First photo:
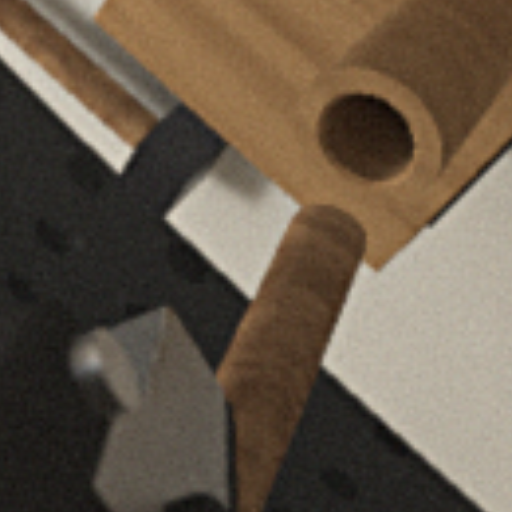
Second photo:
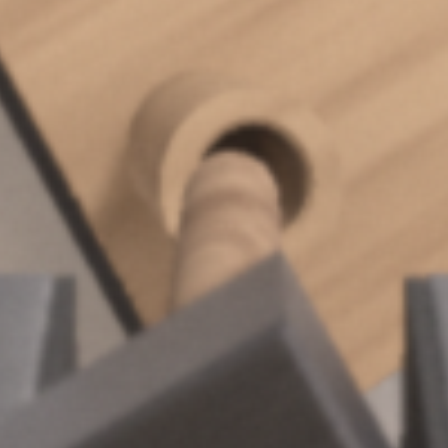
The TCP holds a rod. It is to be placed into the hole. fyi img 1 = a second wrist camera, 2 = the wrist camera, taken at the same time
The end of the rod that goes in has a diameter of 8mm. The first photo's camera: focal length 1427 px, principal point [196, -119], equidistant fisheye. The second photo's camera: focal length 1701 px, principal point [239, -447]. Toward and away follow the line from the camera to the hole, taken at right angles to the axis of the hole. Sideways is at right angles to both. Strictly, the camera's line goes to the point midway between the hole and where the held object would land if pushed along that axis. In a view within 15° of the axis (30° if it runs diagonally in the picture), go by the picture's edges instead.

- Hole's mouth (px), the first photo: [366, 140]
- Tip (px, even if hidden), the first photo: [328, 233]
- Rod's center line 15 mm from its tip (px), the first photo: [285, 332]
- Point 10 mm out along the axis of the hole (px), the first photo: [326, 186]
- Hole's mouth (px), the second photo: [252, 184]
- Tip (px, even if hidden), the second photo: [230, 201]
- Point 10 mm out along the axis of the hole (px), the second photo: [270, 197]
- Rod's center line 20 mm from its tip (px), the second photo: [228, 272]
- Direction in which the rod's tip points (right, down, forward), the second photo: [0.00, 0.12, 0.99]
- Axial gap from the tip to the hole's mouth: 13 mm
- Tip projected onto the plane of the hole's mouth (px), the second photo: [210, 184]
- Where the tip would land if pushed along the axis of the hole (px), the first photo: [379, 172]
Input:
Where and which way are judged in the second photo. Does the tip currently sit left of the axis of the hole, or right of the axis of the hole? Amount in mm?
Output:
4 mm left
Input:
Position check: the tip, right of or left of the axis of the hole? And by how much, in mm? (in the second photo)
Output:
4 mm left
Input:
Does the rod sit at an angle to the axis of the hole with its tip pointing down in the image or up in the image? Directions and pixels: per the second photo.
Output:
Up
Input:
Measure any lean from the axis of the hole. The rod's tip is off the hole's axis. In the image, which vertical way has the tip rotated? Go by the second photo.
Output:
Up
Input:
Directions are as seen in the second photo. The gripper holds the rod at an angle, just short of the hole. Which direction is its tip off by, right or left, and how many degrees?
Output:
Right, 8.3 degrees
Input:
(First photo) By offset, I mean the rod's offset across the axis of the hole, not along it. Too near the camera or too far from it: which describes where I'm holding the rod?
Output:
Too far from it.
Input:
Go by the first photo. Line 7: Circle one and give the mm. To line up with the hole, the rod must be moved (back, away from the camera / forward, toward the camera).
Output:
Forward, toward the camera, 2 mm
